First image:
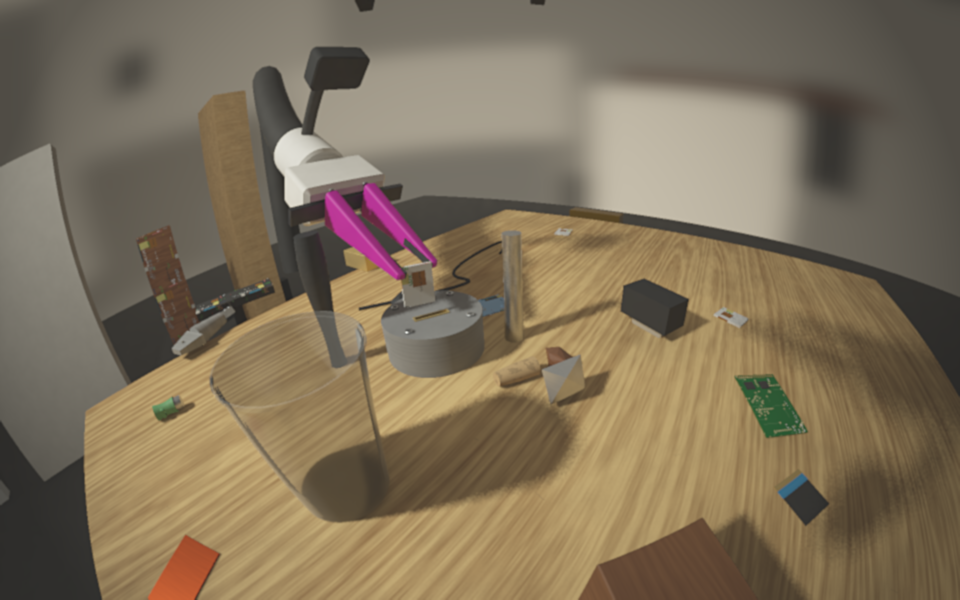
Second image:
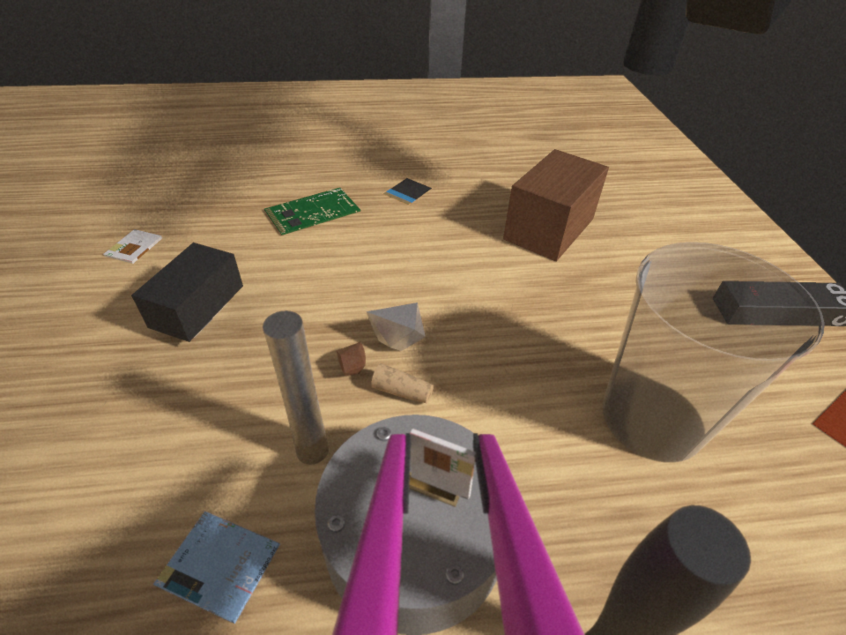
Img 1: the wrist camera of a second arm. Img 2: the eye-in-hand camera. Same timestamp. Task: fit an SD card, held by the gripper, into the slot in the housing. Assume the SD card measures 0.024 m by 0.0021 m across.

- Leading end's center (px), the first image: (420, 304)
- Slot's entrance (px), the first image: (431, 314)
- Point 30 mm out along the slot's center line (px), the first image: (426, 278)
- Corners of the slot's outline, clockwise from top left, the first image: (414, 317), (445, 309), (447, 311), (415, 319)
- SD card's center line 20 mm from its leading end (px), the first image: (417, 279)
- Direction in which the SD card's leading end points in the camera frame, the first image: [0.04, 0.90, 0.42]
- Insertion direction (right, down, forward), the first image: [0.06, 0.90, 0.44]
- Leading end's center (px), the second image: (440, 486)
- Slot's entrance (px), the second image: (425, 485)
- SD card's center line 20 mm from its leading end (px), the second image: (441, 459)
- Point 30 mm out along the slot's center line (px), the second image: (428, 447)
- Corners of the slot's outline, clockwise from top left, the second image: (398, 470), (457, 493), (453, 502), (394, 478)
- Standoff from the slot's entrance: 9.7 mm
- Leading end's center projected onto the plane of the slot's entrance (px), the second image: (439, 497)
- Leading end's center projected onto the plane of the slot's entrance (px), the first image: (421, 315)

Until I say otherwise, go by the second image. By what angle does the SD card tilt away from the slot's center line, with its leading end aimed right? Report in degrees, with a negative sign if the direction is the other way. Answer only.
2

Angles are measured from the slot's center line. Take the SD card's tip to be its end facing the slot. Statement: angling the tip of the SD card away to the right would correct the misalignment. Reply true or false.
false

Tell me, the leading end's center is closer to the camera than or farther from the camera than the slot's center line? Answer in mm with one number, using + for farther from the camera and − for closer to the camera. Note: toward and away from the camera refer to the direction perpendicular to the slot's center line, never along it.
-4.5

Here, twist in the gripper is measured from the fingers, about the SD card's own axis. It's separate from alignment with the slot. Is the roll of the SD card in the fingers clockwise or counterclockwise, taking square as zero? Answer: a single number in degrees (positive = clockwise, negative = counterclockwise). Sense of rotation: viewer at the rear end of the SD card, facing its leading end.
23

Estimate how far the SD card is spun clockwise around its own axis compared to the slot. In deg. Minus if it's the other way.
1

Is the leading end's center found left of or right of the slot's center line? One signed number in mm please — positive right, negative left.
5.8

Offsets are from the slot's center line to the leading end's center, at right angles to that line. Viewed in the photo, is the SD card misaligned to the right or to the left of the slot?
Right

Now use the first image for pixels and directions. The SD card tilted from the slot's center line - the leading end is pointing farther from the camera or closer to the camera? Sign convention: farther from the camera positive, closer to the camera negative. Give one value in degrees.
-1
